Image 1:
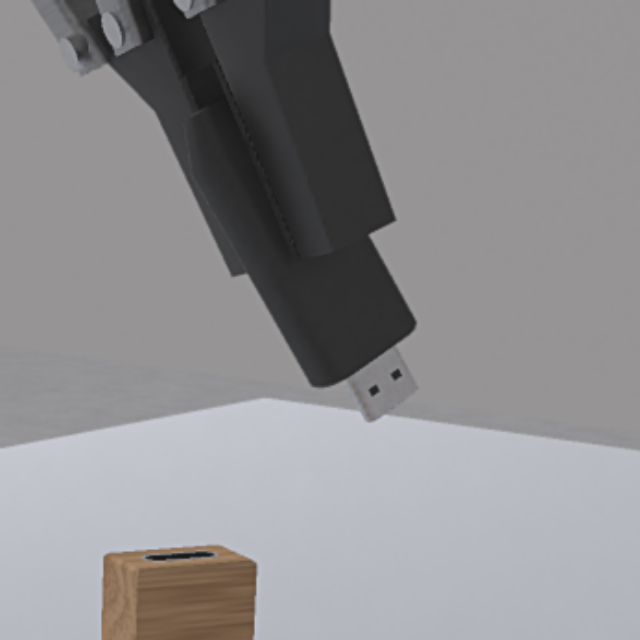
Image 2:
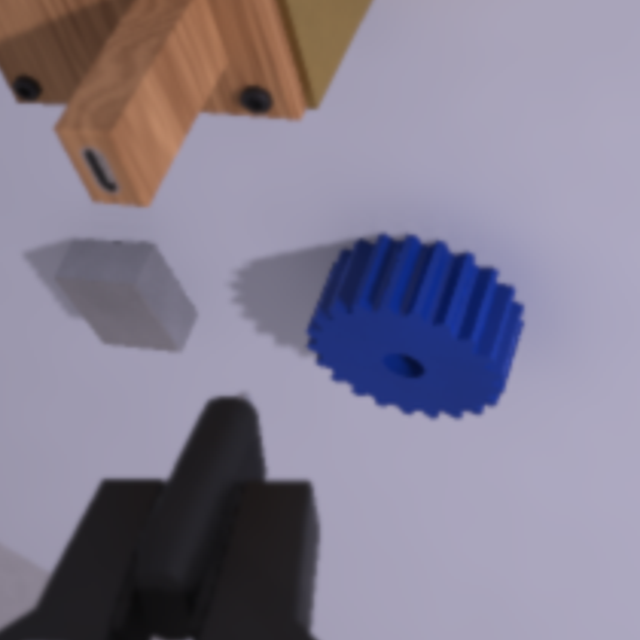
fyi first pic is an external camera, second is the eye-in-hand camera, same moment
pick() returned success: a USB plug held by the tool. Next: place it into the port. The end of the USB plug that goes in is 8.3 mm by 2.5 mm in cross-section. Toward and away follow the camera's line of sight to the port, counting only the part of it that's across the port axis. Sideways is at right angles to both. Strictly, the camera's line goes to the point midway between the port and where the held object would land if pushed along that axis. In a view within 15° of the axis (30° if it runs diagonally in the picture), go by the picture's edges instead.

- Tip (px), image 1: [393, 406]
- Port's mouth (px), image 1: [180, 556]
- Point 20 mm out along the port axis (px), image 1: [186, 380]
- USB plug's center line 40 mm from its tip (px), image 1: [233, 121]
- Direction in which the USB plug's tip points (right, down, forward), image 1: [0.51, 0.83, 0.24]
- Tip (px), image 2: [247, 415]
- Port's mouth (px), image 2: [100, 170]
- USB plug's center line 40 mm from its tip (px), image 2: [172, 591]
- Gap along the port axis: 13.0 mm
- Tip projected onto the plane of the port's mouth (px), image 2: [276, 341]
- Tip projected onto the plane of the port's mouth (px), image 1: [386, 508]
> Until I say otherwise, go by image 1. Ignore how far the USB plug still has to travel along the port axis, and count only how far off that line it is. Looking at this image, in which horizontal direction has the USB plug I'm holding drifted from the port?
To the right.
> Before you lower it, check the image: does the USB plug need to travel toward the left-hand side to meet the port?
Yes
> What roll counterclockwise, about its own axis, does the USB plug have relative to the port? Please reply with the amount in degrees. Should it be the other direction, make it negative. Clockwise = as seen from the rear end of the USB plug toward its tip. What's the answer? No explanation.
0
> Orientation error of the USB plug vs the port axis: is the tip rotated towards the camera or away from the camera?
Away
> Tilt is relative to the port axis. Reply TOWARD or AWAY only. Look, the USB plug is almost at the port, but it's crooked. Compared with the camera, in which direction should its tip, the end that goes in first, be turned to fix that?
TOWARD
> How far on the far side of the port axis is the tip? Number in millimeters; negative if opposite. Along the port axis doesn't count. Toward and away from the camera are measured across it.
32.0
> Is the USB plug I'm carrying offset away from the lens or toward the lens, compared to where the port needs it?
It's offset away from the lens.
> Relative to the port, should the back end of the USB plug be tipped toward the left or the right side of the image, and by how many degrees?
Toward the right side, 32 degrees
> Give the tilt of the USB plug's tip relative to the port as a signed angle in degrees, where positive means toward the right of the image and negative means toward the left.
+32°
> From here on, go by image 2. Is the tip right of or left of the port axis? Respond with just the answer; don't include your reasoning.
Right
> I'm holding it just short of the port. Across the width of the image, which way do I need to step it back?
To the left.
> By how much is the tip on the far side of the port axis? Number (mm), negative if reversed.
22.8
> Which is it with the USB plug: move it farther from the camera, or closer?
Move it closer to the camera, 22.8 mm.
